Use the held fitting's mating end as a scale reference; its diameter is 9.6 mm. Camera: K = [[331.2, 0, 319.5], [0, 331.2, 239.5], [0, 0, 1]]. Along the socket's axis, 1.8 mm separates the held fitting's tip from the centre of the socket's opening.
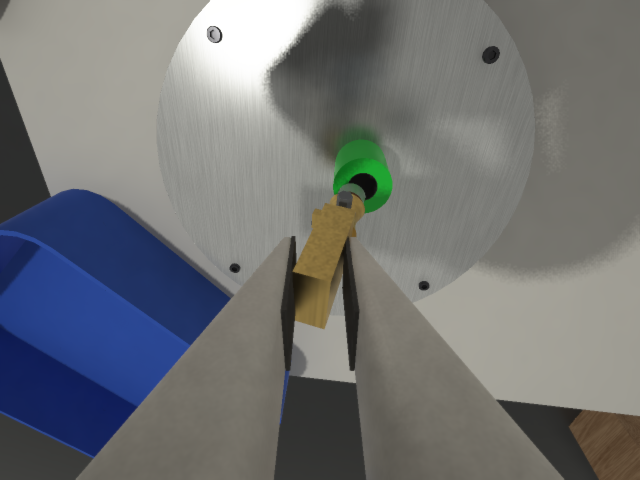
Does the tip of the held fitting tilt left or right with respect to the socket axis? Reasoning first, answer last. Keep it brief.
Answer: Tip at (352, 194)
30 mm back along its center line: (328, 253)
If it were straight, that would be at (353, 238)
The difference has a component of 26.6 px left
At about 3.56 px/mm, that's 26.6 / 3.56 = 7.5 mm
Its tail end leans asin(7.5 / 30) = 14° that way, so its tip points right
Final answer: right
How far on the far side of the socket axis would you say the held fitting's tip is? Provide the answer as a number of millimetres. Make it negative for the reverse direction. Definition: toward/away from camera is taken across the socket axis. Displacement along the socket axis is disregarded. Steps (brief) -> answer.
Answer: Tip at (352, 194), socket at (362, 187)
Gap along the axis ≈ 1.8 mm
Pushed straight in, it lands at (352, 192)
Its miss has a component of 4.4 px to the far side
Scale that way ≈ 2.64 px/mm
Offset = 4.4 / 2.64 = 1.7 mm
Final answer: +1.7
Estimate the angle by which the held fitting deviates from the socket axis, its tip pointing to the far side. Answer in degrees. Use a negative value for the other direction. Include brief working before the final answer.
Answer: Tip at (352, 194)
30 mm back along its center line: (328, 253)
If it were straight, that would be at (353, 238)
The difference has a component of 16.6 px to the far side
At about 3.03 px/mm, that's 16.6 / 3.03 = 5.5 mm
Its tail end leans asin(5.5 / 30) = 11° that way, so its tip points to the near side
Final answer: -11
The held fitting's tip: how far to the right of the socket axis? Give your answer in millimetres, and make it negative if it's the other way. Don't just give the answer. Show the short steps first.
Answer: Tip at (352, 194), socket at (362, 187)
Gap along the axis ≈ 1.8 mm
Pushed straight in, it lands at (352, 192)
Its miss has a component of 10.8 px left
Scale that way ≈ 2.85 px/mm
Offset = 10.8 / 2.85 = 3.8 mm
Final answer: -3.8
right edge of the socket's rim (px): (376, 185)
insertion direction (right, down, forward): [0.07, -0.52, 0.85]
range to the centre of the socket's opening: 11.9 cm
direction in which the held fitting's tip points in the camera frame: [0.29, -0.66, 0.69]
